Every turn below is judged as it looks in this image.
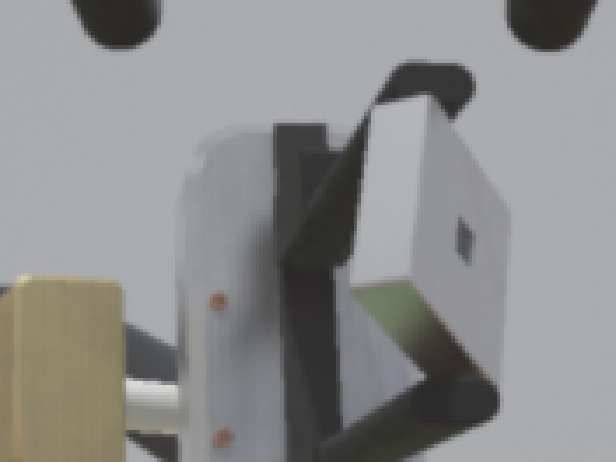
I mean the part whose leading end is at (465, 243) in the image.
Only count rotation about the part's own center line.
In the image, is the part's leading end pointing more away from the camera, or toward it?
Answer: toward
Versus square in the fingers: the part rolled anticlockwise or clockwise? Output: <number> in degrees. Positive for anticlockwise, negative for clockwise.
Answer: -20.2
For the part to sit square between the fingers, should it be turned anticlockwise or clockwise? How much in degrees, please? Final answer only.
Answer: 20.2 degrees anticlockwise
